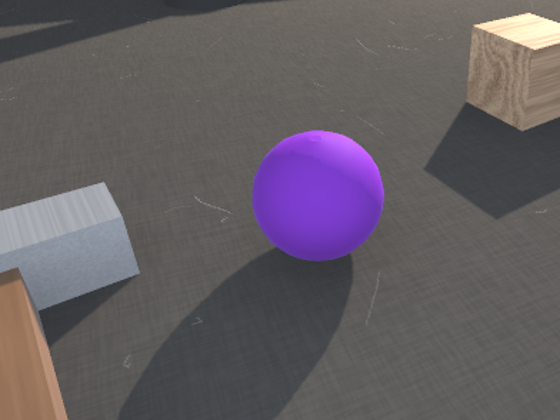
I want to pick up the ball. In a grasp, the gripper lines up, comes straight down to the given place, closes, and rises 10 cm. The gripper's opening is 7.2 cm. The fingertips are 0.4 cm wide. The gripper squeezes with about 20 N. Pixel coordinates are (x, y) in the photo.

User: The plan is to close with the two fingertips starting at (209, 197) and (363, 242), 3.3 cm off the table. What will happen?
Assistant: A finger catches its edge, and pushes it aside.
